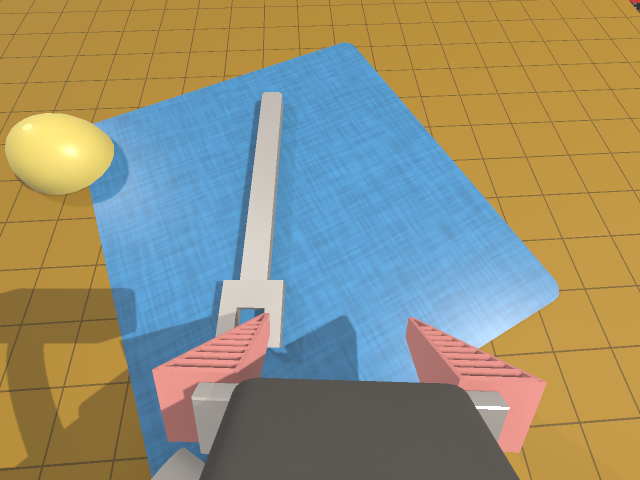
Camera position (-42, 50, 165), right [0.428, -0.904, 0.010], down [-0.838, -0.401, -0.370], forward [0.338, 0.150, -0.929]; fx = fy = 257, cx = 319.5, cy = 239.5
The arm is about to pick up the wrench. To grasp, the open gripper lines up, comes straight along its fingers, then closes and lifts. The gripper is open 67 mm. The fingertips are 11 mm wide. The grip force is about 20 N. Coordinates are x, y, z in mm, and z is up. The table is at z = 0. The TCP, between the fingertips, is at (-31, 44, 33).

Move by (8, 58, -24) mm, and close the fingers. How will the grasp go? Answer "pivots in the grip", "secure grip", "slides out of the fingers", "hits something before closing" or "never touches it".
secure grip
